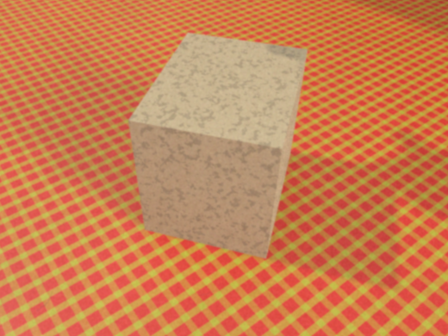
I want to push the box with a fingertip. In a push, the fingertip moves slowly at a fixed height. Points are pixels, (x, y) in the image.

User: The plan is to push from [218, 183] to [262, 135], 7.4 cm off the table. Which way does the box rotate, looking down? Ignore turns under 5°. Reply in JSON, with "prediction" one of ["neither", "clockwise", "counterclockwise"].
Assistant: {"prediction": "counterclockwise"}
